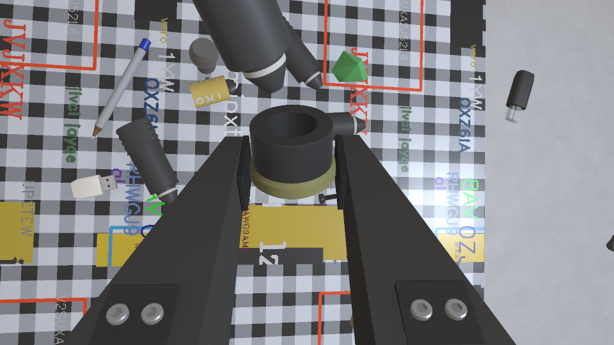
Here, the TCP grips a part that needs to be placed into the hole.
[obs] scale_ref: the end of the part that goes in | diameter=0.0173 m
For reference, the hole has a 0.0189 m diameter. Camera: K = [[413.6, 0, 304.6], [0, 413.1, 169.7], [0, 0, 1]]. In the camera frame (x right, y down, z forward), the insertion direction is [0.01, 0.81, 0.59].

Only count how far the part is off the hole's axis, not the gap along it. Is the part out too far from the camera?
Yes
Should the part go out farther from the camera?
No
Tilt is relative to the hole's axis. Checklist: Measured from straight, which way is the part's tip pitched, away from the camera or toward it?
The tip is pitched 2° away from the camera.
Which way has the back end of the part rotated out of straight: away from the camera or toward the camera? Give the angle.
Toward the camera, 2°
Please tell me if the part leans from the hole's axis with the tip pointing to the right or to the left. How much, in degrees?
19 deg right
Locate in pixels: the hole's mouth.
[291, 123]
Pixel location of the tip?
[274, 87]
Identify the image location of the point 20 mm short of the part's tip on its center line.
[253, 40]
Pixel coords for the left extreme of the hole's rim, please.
[266, 124]
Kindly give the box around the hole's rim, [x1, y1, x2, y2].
[266, 111, 316, 136]
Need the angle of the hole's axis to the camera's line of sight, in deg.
60
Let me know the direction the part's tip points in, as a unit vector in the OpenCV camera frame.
[0.33, 0.72, 0.60]
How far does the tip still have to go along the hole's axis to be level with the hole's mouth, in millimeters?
8.7 mm
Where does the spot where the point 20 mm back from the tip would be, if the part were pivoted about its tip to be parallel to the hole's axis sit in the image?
[271, 36]
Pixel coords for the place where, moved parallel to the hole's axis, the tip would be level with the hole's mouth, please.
[275, 107]
